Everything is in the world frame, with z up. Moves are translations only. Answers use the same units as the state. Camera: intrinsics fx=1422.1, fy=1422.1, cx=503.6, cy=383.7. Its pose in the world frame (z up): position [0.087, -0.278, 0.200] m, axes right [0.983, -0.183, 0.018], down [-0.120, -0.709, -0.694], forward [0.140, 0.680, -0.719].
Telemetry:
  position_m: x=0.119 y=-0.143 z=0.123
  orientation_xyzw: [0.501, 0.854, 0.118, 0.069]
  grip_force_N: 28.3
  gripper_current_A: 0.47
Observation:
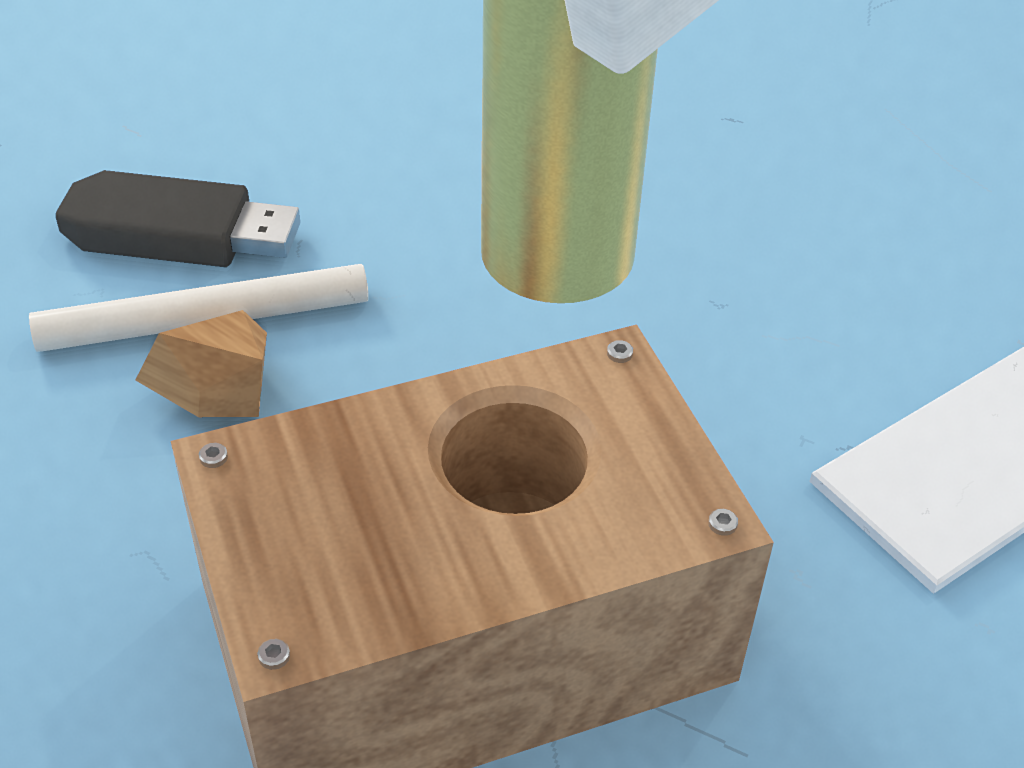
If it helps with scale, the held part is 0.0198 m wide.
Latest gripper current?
0.47 A
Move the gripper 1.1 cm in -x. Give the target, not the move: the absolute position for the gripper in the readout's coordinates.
x=0.108 y=-0.143 z=0.123
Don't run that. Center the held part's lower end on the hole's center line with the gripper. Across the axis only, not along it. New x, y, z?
x=0.116 y=-0.137 z=0.123
